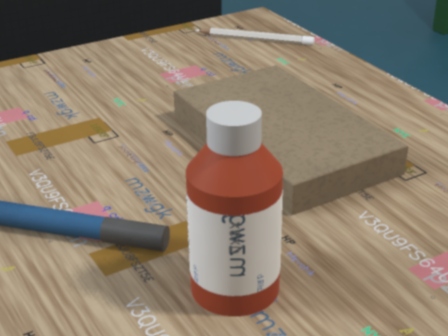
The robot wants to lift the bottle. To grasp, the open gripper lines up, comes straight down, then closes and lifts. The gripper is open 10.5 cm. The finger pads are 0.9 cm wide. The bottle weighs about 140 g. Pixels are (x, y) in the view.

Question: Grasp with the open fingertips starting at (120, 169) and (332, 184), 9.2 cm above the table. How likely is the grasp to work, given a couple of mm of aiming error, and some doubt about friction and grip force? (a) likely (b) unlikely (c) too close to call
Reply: b
